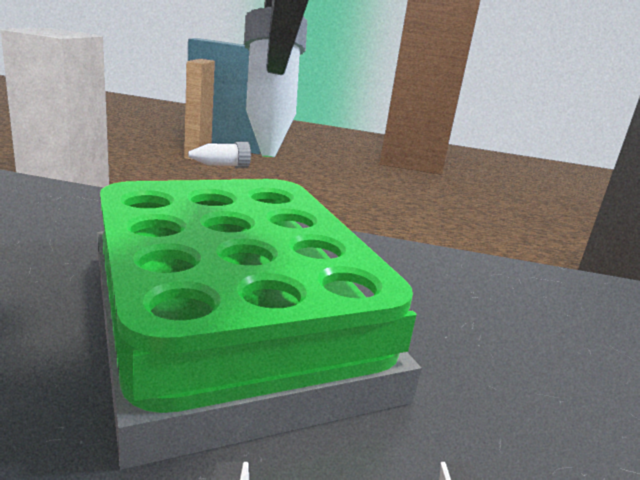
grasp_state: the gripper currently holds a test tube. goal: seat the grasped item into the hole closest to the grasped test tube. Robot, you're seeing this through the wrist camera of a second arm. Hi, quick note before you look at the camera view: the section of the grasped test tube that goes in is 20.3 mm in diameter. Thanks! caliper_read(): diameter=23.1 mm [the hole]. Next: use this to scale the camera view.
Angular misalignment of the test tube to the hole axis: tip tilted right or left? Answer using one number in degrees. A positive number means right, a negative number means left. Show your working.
Tip at [268, 156]
30 mm back along its center line: [272, 83]
If it were straight, that would be at [274, 81]
The difference has a component of 1.5 px left
At about 2.52 px/mm, that's 1.5 / 2.52 = 0.6 mm
Its back end leans asin(0.6 / 30) = 1° that way, so its tip points right
Final answer: +1

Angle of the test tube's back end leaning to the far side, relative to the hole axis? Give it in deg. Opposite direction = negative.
+22

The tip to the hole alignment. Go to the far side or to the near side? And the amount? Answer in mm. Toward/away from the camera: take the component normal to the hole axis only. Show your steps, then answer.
Tip at [268, 156], hole at [247, 251]
Gap along the axis ≈ 43.6 mm
Pushed straight in, it lands at [260, 251]
Its miss has a component of 0.8 px to the far side
Scale that way ≈ 0.99 px/mm
Offset = 0.8 / 0.99 = 0.8 mm
Final answer: near side, 0.8 mm

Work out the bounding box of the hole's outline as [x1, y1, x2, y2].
[221, 240, 273, 263]

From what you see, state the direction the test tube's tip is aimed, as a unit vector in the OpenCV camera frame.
[-0.06, 1.00, 0.03]
